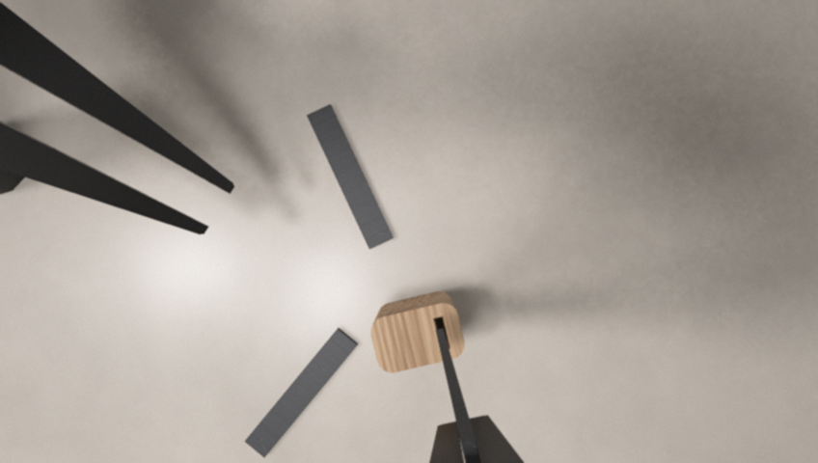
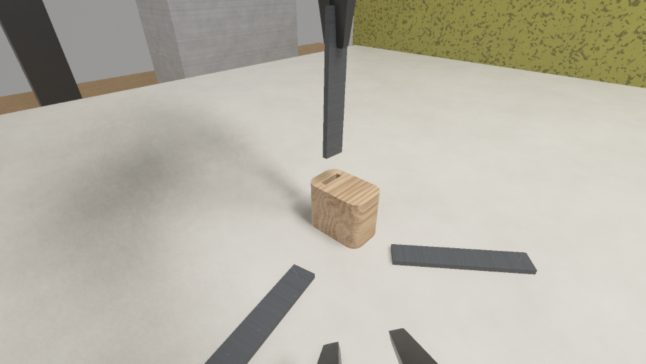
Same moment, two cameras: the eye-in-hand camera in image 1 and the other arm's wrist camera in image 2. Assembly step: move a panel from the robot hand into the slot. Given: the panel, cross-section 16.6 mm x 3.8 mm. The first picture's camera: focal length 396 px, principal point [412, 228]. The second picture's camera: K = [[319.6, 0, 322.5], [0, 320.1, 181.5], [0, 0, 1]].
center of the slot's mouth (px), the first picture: [442, 333]
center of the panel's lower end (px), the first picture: [442, 345]
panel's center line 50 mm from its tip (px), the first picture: [455, 393]
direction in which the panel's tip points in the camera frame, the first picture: [-0.01, -0.05, 1.00]
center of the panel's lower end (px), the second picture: [332, 154]
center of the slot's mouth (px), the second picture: [331, 178]
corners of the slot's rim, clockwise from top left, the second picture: [320, 182], [336, 172], [341, 175], [325, 184]
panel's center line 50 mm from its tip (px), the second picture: [335, 83]
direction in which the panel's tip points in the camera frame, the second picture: [-0.02, 0.87, 0.50]
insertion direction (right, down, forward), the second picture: [0.00, 0.85, 0.53]
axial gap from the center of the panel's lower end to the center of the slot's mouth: 20.1 mm
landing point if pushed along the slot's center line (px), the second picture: [332, 179]
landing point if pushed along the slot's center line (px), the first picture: [440, 334]
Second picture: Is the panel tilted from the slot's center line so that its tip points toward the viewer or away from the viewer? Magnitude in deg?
toward, 3°
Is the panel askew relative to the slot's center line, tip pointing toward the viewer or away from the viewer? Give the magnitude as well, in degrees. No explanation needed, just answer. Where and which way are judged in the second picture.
toward, 3°
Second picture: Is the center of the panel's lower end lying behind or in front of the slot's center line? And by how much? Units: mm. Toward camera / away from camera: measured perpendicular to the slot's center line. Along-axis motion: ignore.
in front, 0.7 mm
